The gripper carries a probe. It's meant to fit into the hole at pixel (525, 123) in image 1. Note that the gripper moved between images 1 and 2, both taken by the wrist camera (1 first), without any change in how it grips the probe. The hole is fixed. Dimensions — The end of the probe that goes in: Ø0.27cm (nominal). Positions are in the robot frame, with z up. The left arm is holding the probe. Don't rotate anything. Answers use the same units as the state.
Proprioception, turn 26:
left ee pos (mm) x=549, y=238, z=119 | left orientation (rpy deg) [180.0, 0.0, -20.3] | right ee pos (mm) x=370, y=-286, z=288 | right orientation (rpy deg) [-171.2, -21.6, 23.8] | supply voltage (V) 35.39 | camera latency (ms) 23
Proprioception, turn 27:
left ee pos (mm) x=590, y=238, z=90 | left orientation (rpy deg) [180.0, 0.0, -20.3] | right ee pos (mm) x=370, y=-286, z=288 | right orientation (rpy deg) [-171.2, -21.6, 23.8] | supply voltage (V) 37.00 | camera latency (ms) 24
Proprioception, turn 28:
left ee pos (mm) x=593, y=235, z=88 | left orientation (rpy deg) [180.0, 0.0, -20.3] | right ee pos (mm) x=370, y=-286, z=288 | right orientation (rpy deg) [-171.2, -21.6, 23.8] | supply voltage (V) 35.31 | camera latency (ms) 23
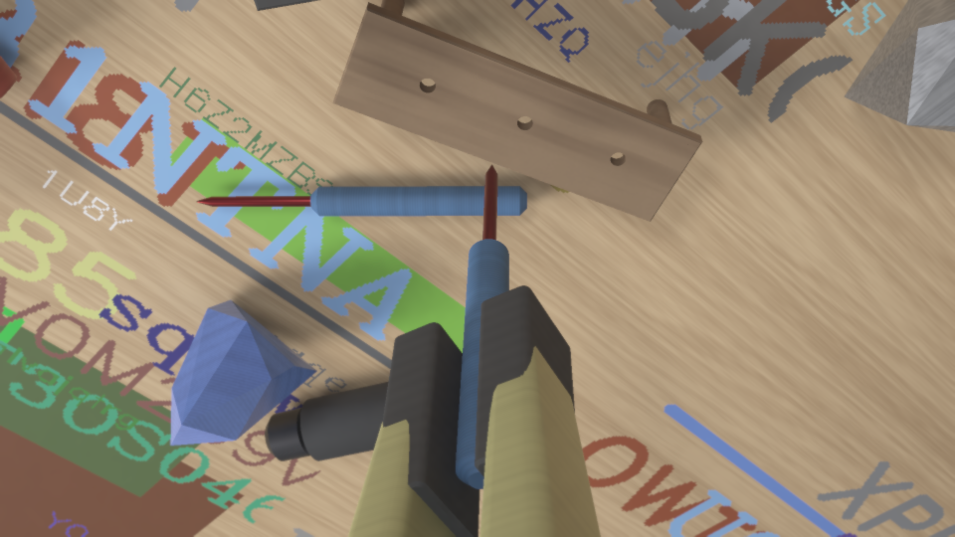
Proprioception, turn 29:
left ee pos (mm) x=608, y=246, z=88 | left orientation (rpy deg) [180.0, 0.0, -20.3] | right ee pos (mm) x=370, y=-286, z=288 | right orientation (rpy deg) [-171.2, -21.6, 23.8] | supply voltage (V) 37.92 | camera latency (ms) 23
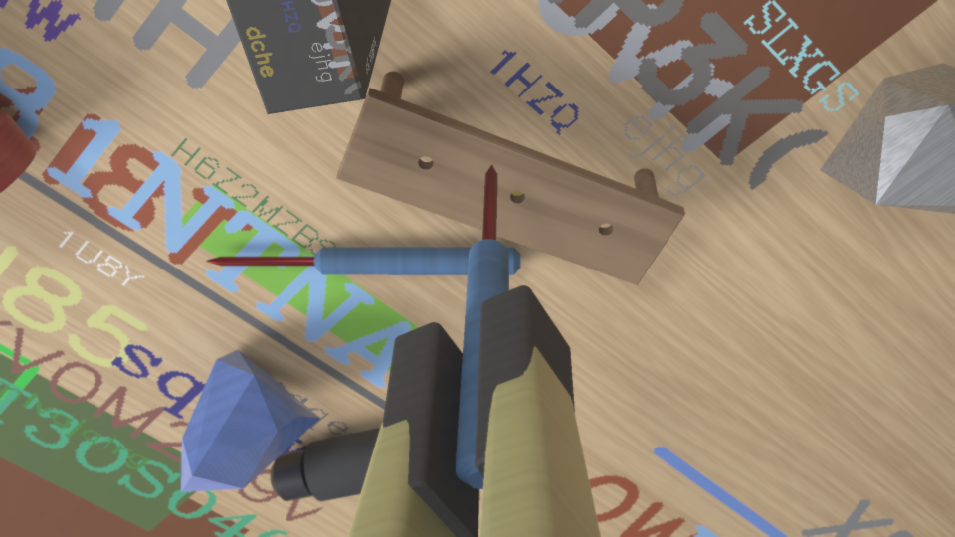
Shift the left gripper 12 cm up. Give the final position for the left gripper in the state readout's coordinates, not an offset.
x=608, y=246, z=208
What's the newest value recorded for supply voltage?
37.92 V
